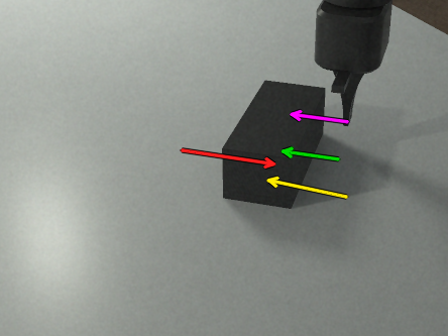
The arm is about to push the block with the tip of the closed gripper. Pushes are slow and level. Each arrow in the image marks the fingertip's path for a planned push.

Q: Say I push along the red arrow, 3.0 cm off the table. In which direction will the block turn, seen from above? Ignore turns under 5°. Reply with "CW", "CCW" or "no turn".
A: CCW
